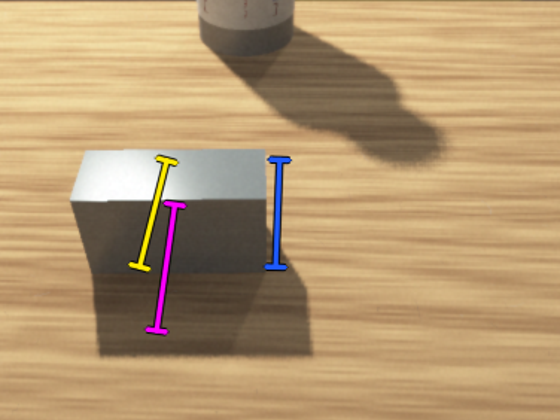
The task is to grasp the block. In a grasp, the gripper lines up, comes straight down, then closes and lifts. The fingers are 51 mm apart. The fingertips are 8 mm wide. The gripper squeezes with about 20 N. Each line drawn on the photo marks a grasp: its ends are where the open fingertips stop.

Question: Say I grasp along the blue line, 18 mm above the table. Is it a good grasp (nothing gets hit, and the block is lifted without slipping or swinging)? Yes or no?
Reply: No
